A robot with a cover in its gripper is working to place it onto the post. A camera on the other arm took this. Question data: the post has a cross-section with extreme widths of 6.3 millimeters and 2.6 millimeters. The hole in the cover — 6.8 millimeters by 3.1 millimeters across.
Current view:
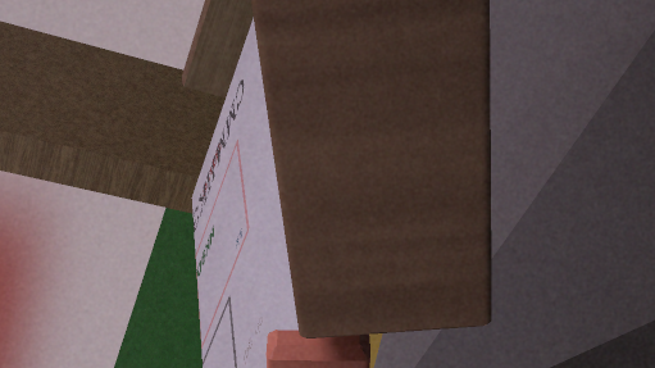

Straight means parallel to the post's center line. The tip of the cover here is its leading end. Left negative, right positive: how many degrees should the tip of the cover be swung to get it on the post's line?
-7°
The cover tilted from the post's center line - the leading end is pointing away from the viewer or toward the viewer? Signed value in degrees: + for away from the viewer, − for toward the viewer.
-6
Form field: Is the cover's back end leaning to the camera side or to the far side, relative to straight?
The back end leans 6° to the far side.
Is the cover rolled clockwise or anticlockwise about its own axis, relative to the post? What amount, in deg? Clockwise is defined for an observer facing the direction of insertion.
0°
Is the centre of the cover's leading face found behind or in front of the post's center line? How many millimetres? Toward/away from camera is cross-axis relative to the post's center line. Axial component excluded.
0 mm
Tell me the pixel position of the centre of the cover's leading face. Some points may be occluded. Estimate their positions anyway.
(393, 299)
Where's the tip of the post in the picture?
(318, 337)
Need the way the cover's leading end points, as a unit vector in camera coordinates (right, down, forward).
[0.12, 0.79, 0.60]
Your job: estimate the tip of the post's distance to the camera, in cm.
6.3 cm
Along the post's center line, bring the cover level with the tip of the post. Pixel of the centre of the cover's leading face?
(390, 335)
